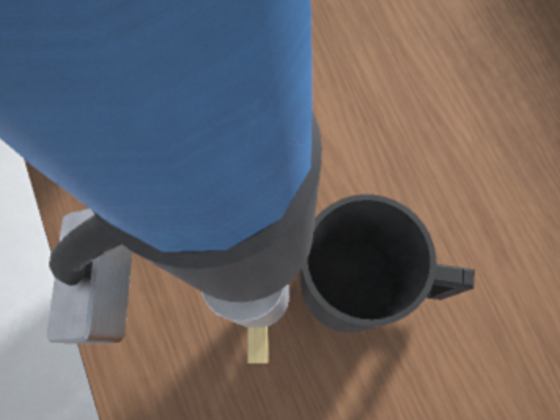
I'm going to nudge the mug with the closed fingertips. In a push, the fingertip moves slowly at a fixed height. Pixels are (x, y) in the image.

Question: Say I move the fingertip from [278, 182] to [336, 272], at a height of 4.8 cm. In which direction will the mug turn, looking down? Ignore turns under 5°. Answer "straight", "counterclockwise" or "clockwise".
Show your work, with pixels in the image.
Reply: In the image, it goes mostly down.
The center of mass is at [364, 275].
The push's line passes left of the center of mass.
Pushing down, left of the center of mass, turns it counterclockwise.
Answer: counterclockwise
